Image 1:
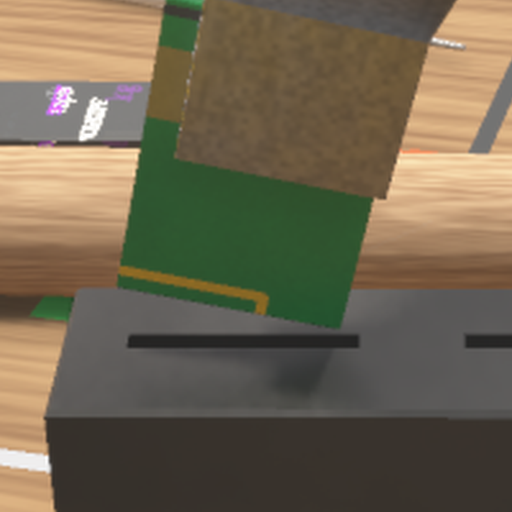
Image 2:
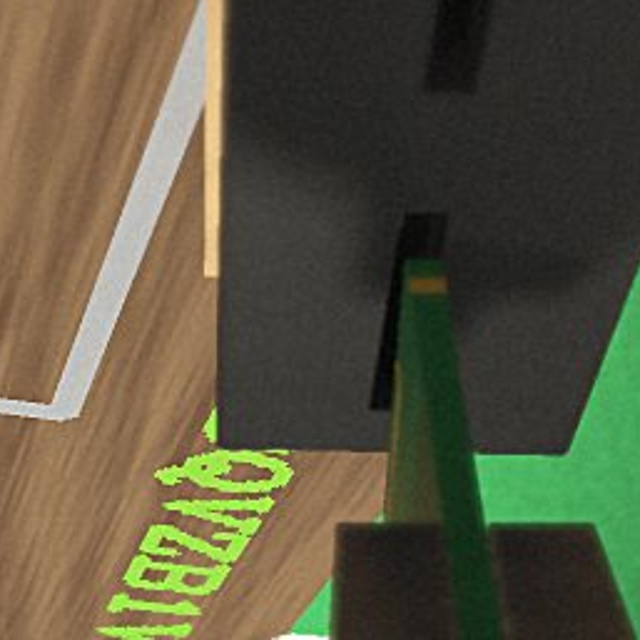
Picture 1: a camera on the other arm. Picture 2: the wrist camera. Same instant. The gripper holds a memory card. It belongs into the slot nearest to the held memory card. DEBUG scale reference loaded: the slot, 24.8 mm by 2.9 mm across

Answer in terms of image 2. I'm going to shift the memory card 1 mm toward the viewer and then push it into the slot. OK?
No. Swing the memory card's rear end 2° to the left and 13° away from the viewer, pivoting on its leading end. Then make that move, and guide it straight in.
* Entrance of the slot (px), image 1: (243, 341)
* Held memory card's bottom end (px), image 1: (229, 304)
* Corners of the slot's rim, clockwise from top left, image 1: (129, 334), (359, 334), (359, 348), (126, 347)
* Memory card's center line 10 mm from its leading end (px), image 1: (247, 221)
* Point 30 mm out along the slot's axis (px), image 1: (233, 74)
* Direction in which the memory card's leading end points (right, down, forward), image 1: [-0.21, 0.79, 0.58]
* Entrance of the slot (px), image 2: (405, 320)
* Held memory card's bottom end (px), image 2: (409, 394)
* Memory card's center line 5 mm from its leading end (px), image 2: (418, 459)
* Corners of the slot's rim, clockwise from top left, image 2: (401, 212), (450, 212), (408, 411), (367, 410)
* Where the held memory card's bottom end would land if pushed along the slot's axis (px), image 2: (404, 331)
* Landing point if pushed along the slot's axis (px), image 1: (230, 341)
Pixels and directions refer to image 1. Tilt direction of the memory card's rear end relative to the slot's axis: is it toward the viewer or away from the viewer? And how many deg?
1° toward
